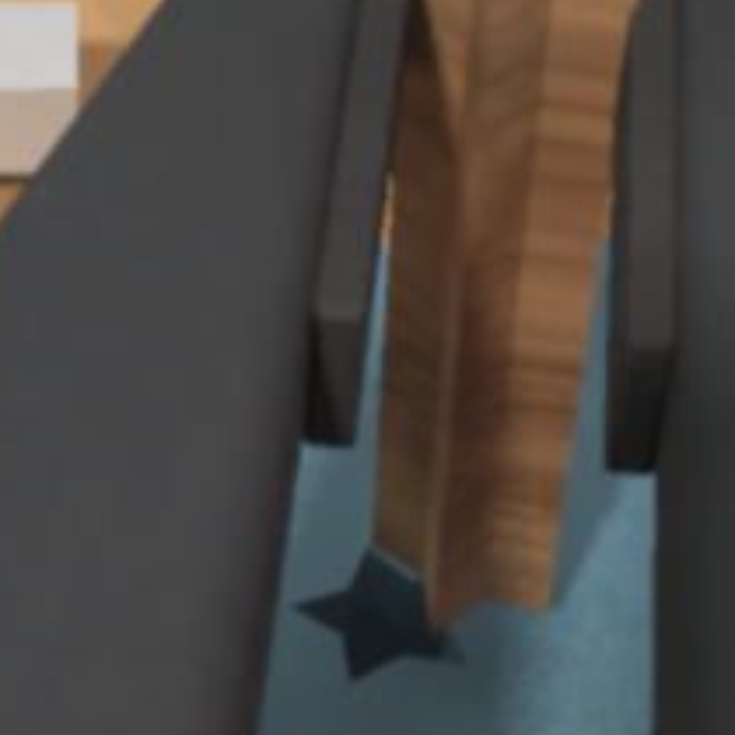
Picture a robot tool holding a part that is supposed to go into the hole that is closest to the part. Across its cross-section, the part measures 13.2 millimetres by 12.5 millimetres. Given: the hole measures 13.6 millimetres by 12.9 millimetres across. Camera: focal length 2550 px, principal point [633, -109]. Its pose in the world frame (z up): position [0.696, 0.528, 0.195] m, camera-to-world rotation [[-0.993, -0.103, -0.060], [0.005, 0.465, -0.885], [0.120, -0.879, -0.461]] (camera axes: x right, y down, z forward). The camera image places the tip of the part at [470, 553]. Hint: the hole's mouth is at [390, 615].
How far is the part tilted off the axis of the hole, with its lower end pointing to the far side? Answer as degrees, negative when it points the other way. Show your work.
If it were straight, the part would be seen about 48° from end-on
It's seen about 32° from end-on
Its rear end leans 48 - 32 = 16° to the near side, so its lower end points to the far side
Final answer: 16

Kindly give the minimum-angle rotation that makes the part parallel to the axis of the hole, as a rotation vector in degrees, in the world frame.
[16, -1, 0]

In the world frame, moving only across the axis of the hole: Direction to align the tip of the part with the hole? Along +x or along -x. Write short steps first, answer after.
Move right ≈ -5.1 mm, along [-1.00, 0.01, 0.00]
Move to the far side ≈ -0.8 mm, along [-0.01, -1.00, 0.00]
x: -5.1 × -1.0 + -0.8 × -0.01 = 5.1 mm
Final answer: +x

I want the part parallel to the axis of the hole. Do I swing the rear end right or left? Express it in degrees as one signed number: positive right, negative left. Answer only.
1

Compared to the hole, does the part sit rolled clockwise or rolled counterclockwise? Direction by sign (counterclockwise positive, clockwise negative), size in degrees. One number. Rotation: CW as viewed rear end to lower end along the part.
0

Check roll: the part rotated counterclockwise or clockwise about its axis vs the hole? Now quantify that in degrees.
0°

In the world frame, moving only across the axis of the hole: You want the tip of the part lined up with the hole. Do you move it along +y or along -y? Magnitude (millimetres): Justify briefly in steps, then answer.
Move right ≈ -5.1 mm, along [-1.00, 0.01, 0.00]
Move to the far side ≈ -0.8 mm, along [-0.01, -1.00, 0.00]
y: -5.1 × 0.01 + -0.8 × -1.0 = 0.7 mm
Final answer: 0.7 mm +y
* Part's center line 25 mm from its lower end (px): [492, 338]
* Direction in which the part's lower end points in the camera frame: [-0.10, 0.72, 0.69]
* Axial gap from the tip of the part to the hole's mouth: 5.7 mm
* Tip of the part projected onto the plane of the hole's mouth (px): [462, 614]
